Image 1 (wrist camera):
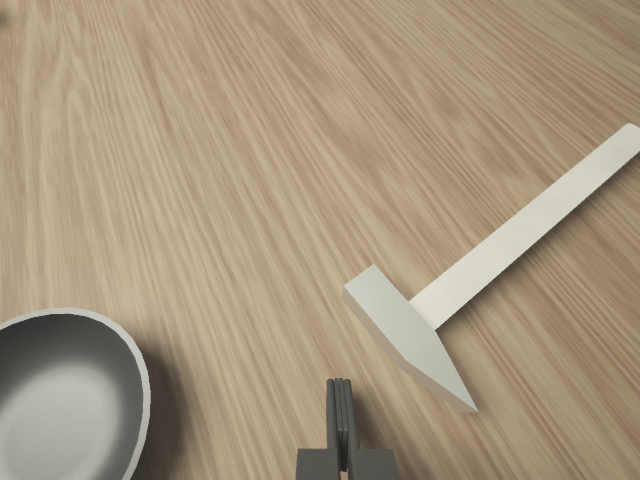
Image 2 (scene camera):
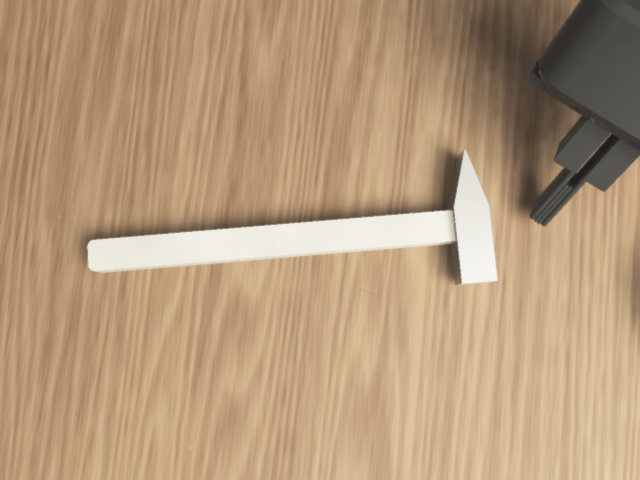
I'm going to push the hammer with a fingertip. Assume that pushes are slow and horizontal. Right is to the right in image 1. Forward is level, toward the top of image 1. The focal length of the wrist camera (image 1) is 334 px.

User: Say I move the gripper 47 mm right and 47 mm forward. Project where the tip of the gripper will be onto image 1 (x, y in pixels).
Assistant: (422, 302)

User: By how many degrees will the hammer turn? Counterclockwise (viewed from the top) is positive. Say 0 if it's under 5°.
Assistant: 0

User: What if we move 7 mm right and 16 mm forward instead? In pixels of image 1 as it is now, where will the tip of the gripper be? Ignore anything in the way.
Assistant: (350, 359)

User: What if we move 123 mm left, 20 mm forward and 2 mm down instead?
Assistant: (98, 352)
